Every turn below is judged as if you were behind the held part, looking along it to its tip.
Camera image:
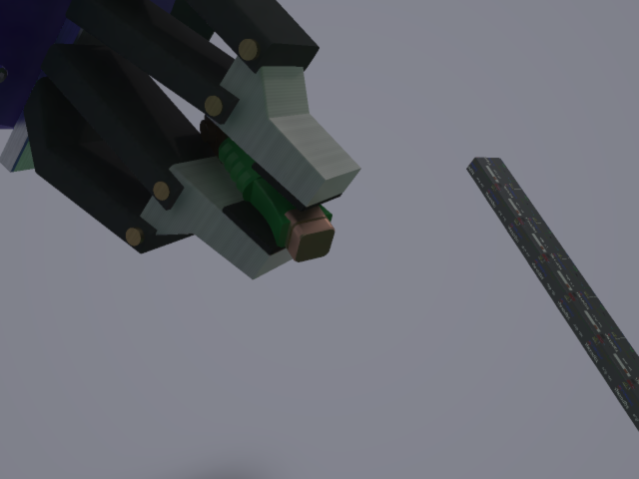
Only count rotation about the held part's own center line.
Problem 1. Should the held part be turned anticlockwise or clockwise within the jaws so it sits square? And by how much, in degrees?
anticlockwise, 26°
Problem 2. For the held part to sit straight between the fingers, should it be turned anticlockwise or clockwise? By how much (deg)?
anticlockwise, 26°
